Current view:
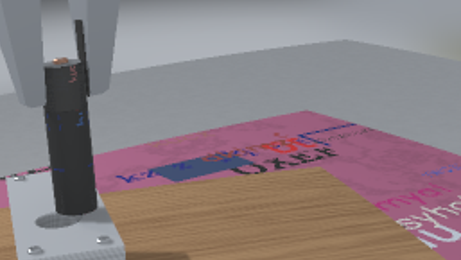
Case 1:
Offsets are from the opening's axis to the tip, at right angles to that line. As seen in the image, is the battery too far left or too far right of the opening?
Too far right

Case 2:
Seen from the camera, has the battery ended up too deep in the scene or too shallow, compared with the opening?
Too deep
